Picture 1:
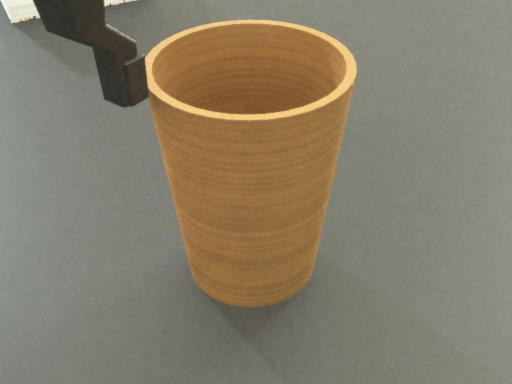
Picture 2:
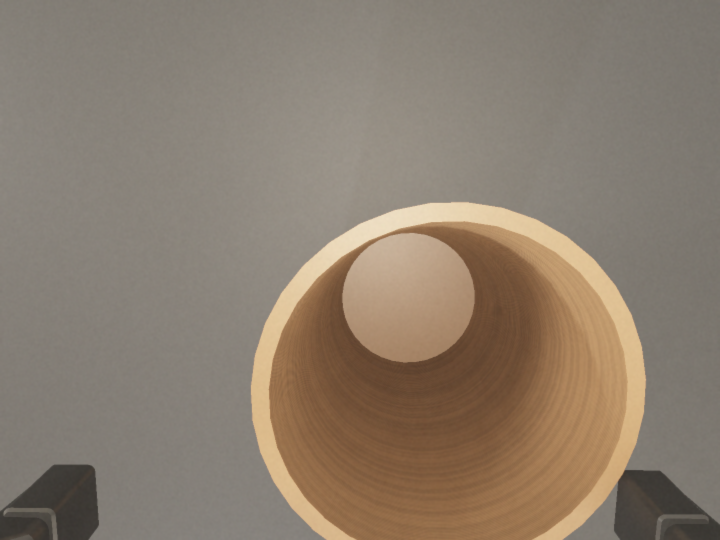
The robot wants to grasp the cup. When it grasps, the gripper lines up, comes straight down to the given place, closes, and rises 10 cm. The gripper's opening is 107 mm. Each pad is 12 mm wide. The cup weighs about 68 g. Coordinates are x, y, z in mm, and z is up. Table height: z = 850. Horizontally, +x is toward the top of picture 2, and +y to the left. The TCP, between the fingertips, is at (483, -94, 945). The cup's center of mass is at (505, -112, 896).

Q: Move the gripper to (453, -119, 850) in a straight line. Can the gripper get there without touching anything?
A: No
